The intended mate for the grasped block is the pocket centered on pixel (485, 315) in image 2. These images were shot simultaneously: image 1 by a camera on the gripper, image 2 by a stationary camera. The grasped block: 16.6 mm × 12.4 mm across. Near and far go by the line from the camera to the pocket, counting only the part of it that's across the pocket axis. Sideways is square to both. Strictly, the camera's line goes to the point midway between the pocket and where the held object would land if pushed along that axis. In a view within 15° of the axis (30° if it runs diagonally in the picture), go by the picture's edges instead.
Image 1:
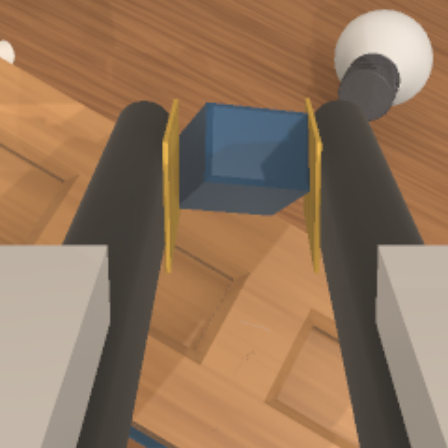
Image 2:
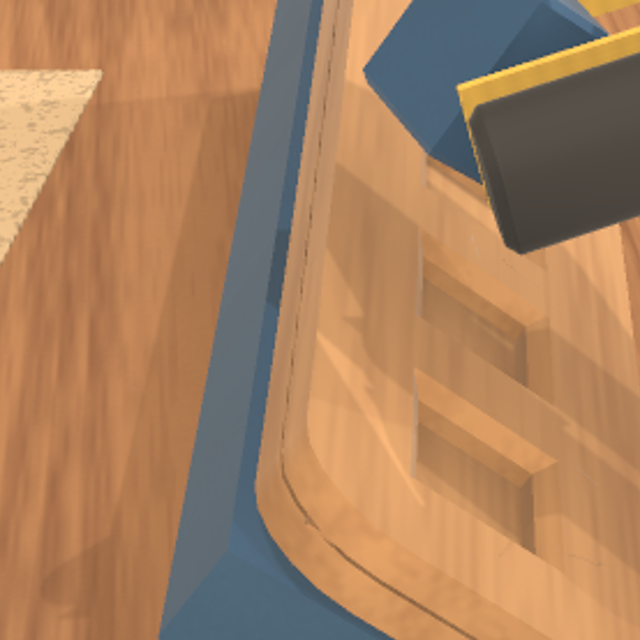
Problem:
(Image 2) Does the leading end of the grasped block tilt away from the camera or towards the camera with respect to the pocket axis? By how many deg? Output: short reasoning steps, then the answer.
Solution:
Leading end at [431, 137]
10 mm back along its center line: [487, 63]
If it were straight, that would be at [487, 66]
The difference has a component of 3.5 px away from the camera
At about 2.62 px/mm, that's 3.5 / 2.62 = 1.3 mm
Its tail end leans asin(1.3 / 10) = 7° that way, so its leading end points towards the camera
Final answer: Towards, 7 degrees
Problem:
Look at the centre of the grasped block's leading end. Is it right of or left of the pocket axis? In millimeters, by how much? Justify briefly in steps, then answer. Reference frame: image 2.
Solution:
Leading end at [431, 137], pocket at [485, 315]
Gap along the axis ≈ 13.7 mm
Pushed straight in, it lands at [358, 232]
Its miss has a component of 151.1 px left
Scale that way ≈ 9.14 px/mm
Offset = 151.1 / 9.14 = 16.5 mm
Final answer: Left, 16.5 mm
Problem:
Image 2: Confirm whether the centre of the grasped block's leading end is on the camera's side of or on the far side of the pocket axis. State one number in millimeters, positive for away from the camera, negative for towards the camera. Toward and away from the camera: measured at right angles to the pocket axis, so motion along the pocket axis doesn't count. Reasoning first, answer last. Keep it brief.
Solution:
Image 2: leading end at [431, 137], pocket at [485, 315]
Image 1: leading end at [223, 177], pocket at [169, 284]
Let g be the gap along the axis, d the offset away from image 2's camera, and s the offset to the right in image 2
s ≈ -16.5 mm
In image 2 it looks 10.9 mm out along the axis: 0.94 g + 0.35 d + 0.01 s = 10.9
In image 1 it looks -0.1 mm across the axis (right is positive): 0.96 d - 0.3 s = -0.1
Solving: g = 13.7 mm, d = -5.3 mm
Final answer: -5.3
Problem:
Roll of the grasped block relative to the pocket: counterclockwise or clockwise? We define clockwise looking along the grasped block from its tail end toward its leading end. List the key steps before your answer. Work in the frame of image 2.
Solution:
Across its leading end, its midline runs from [397, 118] to [465, 156]
Matched to the pocket, that would run from [391, 108] to [471, 166]
So it's rolled about 28° counterclockwise
Final answer: Counterclockwise
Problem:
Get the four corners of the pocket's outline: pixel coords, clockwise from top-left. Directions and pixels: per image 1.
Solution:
[143, 222], [235, 276], [195, 349], [100, 293]
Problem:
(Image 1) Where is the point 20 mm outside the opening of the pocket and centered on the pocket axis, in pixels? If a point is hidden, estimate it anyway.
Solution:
[183, 257]
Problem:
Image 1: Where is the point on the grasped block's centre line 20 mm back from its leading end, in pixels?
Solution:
[259, 146]
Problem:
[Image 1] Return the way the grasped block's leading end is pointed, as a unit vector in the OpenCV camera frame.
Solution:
[-0.25, 0.29, 0.92]
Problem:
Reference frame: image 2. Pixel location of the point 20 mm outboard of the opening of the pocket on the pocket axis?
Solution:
[594, 182]
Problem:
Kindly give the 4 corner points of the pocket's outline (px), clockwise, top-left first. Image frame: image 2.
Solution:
[433, 243], [536, 314], [539, 388], [431, 316]
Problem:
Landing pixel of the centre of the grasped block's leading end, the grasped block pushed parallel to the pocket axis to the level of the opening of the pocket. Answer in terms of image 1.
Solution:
[211, 200]
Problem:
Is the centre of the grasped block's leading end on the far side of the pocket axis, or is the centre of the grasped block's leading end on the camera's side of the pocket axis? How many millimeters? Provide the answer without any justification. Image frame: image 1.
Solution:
Far side, 17.3 mm
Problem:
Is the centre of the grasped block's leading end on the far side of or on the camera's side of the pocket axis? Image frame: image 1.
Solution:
Far side
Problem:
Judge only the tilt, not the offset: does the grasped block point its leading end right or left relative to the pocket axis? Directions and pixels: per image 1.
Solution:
Left
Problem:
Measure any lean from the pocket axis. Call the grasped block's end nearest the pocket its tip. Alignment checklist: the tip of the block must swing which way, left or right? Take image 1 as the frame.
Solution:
right
